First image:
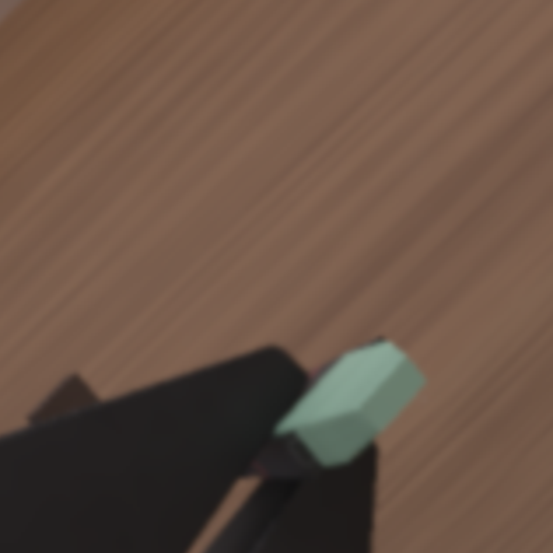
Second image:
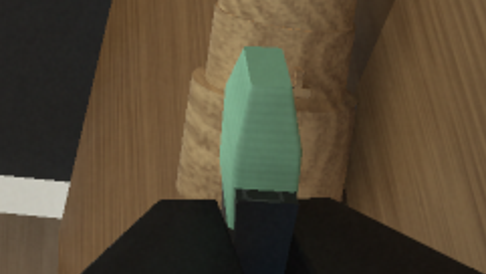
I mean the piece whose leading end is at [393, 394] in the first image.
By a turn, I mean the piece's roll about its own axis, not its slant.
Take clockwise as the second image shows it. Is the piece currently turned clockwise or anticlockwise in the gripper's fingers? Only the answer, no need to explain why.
Clockwise
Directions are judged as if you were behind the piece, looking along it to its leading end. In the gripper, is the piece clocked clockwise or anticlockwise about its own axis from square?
Anticlockwise
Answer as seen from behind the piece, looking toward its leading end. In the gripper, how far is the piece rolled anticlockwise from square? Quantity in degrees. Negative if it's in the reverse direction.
5
